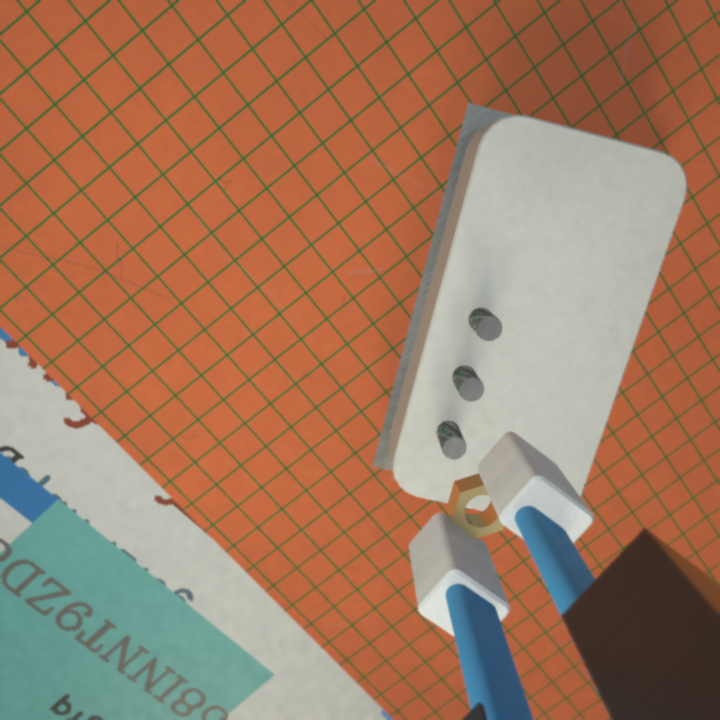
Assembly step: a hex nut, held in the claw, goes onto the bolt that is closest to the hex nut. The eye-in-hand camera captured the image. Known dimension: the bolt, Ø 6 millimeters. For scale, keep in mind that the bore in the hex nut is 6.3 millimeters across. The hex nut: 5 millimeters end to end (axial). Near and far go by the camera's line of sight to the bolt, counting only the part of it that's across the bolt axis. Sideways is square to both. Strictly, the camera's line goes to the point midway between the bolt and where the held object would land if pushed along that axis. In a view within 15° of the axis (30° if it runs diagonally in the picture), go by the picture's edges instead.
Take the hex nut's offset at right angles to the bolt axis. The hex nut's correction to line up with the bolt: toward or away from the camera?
Away

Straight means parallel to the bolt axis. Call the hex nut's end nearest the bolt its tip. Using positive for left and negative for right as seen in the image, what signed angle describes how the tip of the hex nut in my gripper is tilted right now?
5°

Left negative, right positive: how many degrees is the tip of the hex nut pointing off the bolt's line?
-5°

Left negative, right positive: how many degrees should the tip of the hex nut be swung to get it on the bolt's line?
5°
